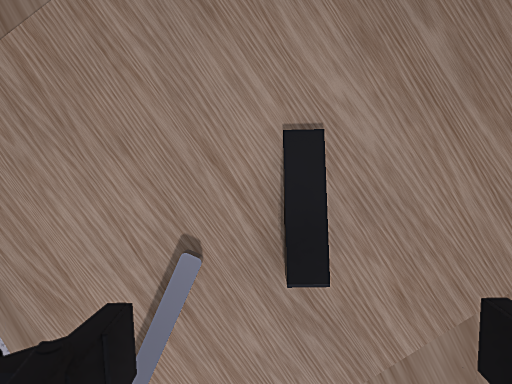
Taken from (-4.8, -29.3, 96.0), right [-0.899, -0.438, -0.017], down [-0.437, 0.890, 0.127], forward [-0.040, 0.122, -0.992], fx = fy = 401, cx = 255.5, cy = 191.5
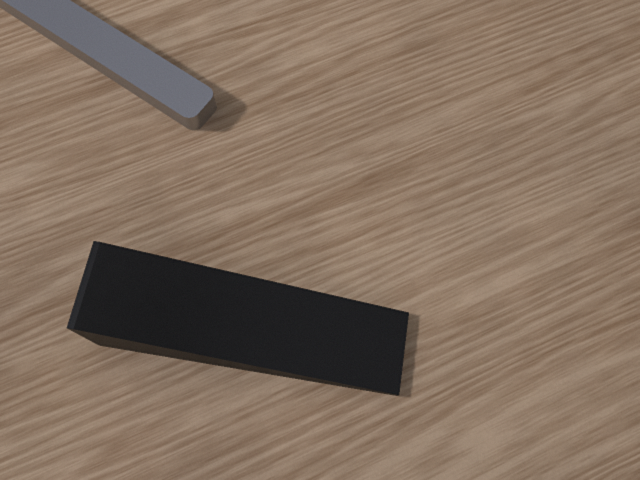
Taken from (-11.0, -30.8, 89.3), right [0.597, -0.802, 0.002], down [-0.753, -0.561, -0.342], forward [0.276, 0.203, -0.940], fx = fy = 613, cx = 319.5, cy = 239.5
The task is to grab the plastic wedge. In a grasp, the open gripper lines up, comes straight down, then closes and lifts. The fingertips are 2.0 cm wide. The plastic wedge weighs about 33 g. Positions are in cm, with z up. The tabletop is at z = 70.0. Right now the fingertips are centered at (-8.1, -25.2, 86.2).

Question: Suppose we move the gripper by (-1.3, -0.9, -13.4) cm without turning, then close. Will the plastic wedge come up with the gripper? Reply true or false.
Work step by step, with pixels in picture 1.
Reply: Open fingertips: (233, 224) and (384, 221)
Their height above the table: 2.7 cm
Way in: clear.
Between the pads: nothing. They close 0.8 cm short of it.
Answer: false
